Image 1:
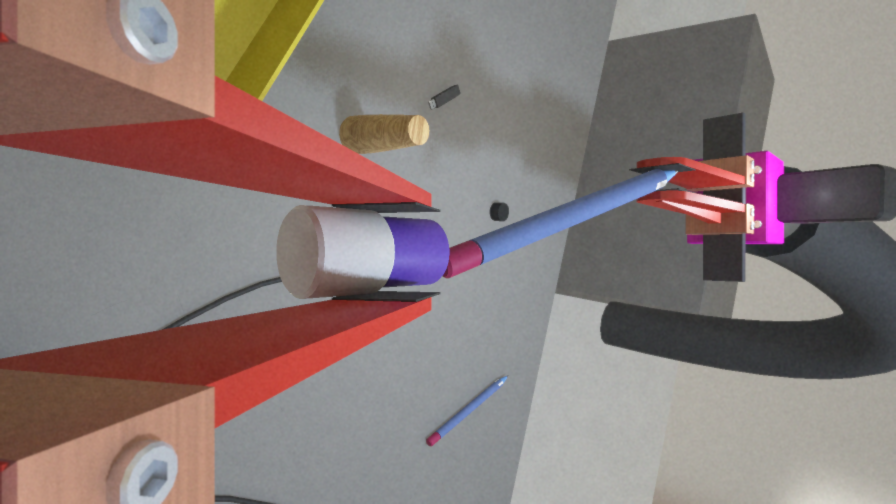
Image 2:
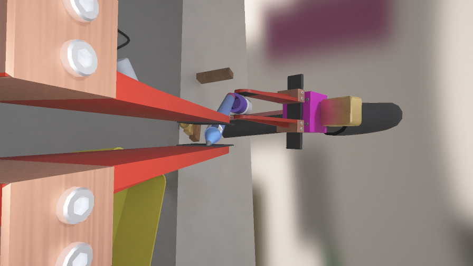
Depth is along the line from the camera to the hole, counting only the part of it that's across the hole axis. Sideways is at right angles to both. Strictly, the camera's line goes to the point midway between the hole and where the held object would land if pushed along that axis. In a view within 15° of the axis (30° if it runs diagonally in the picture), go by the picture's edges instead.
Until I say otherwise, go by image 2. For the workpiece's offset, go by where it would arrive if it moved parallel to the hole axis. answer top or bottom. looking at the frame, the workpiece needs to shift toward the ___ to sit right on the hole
bottom
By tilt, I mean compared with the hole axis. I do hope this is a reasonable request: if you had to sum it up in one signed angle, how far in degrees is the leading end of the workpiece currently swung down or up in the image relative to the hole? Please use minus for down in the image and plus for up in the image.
+11°
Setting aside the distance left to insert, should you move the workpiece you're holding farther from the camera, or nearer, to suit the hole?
Nearer
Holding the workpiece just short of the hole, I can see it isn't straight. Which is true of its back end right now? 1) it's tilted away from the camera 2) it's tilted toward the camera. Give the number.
2
